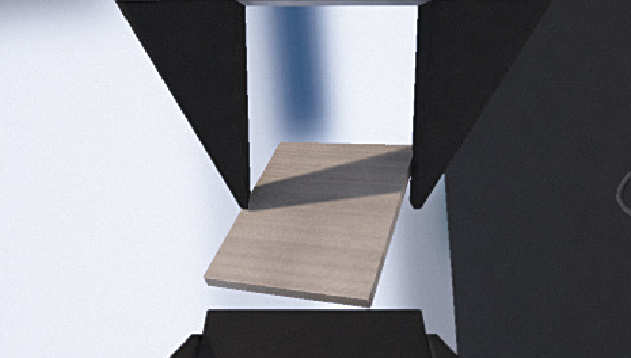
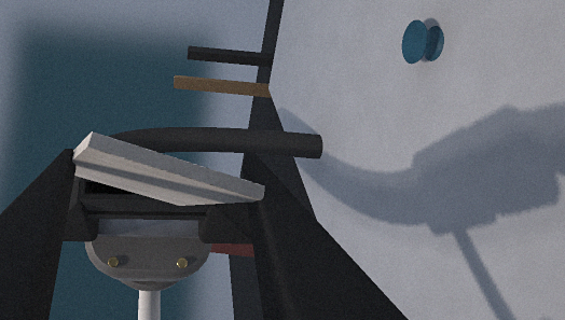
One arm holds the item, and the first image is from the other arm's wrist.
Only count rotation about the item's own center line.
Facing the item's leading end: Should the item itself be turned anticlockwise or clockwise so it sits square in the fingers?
Clockwise
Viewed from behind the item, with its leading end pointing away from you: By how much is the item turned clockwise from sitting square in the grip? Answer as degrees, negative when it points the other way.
13
